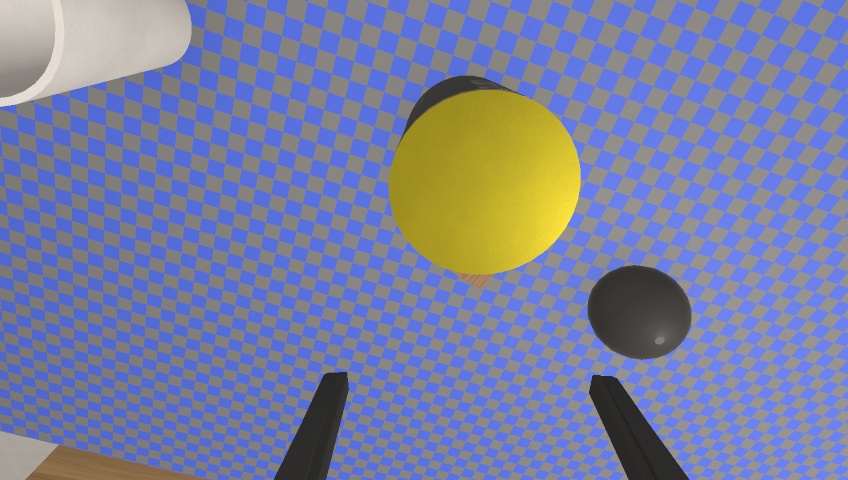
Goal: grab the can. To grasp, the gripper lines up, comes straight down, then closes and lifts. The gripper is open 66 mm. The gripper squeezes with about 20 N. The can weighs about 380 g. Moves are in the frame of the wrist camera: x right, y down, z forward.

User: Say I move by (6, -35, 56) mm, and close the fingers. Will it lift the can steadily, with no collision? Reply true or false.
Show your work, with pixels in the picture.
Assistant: Open fingertips: (387, 249) and (550, 250)
Their height above the table: 112 mm
Way in: clear.
Between the pads: nothing. They close 2 mm short of it.
Answer: false
